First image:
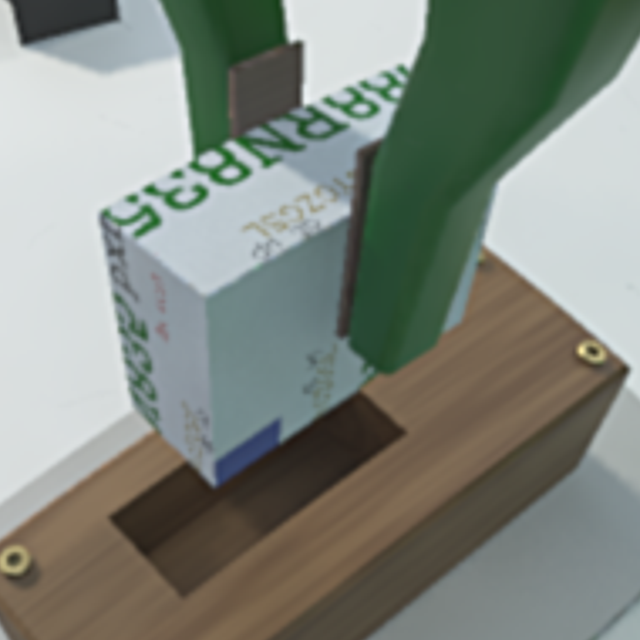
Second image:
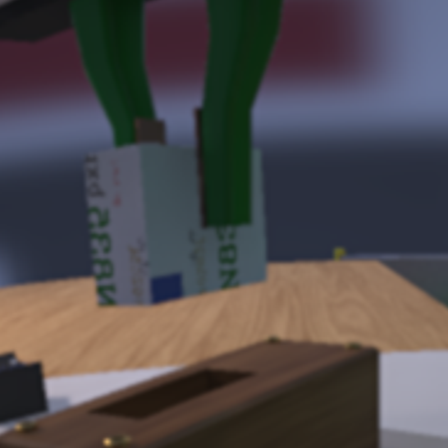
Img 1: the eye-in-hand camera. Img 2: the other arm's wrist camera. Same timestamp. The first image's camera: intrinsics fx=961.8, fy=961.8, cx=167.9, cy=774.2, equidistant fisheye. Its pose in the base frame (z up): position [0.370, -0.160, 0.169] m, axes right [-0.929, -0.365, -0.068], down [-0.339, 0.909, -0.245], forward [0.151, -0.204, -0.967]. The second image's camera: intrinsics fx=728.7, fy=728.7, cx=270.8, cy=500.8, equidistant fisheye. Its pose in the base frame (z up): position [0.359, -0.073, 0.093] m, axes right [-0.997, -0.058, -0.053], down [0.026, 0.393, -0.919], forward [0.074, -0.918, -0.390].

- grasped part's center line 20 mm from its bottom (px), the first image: (311, 244)
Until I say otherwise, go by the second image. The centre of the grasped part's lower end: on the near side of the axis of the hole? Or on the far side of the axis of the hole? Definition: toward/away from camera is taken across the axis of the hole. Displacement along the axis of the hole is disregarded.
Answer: far side
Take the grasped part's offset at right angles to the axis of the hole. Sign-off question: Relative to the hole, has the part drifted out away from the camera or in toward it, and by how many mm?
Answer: Out away from the camera, 3.9 mm
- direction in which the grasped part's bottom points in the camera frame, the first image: [0.07, 0.24, 0.97]
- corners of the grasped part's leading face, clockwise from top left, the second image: (97, 306), (216, 281), (267, 281), (151, 306)
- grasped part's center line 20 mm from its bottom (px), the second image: (181, 203)
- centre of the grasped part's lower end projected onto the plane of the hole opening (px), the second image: (195, 385)
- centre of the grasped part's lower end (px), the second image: (187, 291)
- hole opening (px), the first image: (261, 471)
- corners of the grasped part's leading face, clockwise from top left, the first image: (131, 406), (375, 254), (460, 322), (215, 488)
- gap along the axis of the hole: 21.7 mm
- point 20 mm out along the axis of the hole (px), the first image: (264, 386)
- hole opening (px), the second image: (177, 390)
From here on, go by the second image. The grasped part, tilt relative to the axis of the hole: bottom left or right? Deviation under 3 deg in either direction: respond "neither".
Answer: neither
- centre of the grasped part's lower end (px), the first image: (303, 358)
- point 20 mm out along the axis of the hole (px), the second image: (169, 302)
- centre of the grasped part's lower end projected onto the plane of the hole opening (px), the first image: (295, 453)
